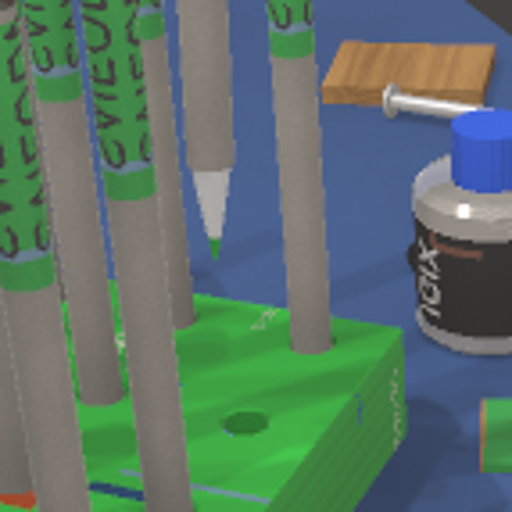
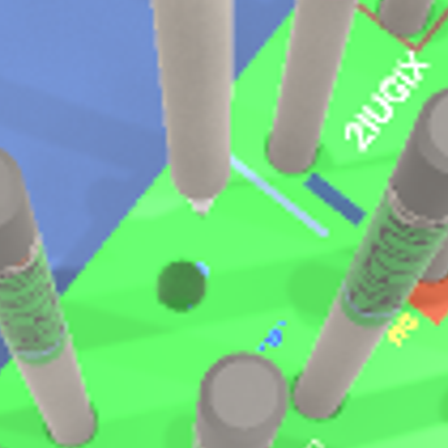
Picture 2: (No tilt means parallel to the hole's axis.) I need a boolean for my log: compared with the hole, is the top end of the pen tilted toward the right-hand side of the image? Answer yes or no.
no

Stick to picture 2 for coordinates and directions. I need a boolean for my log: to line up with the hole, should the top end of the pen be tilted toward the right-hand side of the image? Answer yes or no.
yes

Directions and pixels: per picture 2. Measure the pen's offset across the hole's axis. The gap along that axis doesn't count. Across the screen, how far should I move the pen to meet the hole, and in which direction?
3 mm to the left

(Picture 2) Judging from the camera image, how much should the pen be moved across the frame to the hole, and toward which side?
3 mm toward the left
